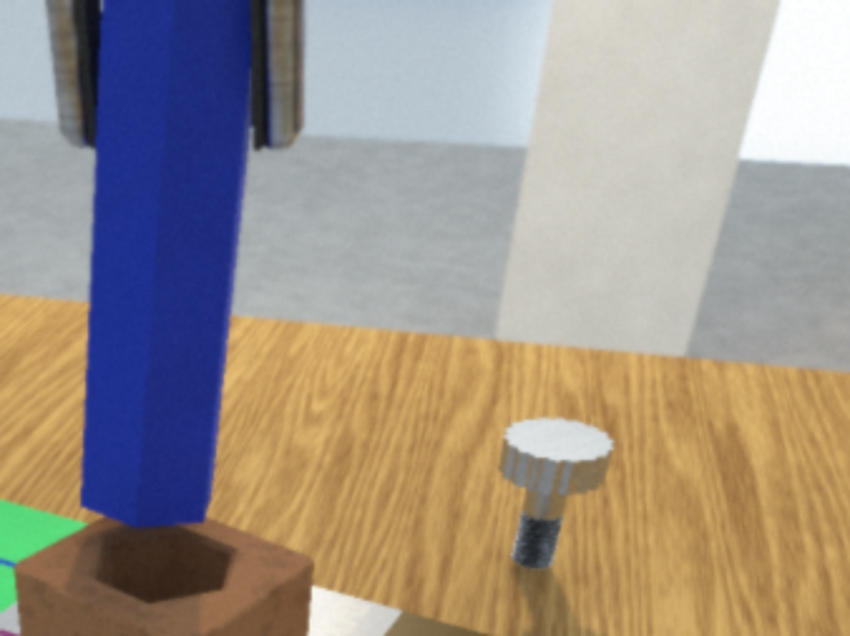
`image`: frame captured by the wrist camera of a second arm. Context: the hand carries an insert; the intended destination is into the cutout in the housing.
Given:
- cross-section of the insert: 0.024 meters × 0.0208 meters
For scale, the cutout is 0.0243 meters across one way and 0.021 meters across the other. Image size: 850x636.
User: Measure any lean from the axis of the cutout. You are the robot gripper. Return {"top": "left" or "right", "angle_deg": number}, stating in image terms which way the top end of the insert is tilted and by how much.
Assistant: {"top": "right", "angle_deg": 5}
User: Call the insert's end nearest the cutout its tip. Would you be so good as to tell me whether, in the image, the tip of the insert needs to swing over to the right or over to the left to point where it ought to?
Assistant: It needs to swing 5° over to the right.
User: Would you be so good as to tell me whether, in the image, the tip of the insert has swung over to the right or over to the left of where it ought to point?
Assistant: It has swung 5° over to the left.
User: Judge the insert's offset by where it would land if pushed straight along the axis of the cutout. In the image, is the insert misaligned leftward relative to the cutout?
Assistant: Yes
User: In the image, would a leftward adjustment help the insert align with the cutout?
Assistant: No
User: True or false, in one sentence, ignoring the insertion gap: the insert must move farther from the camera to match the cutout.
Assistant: False, it must not move farther from the camera.
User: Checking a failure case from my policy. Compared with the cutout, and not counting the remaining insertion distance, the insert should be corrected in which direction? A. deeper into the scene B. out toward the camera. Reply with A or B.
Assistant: B
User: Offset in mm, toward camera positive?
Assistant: -11 mm
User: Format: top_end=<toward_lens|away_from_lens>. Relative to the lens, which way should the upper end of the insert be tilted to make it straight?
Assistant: top_end=toward_lens
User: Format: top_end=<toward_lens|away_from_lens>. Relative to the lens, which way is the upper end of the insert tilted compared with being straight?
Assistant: top_end=away_from_lens
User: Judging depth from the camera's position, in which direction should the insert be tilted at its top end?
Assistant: Toward the camera's position
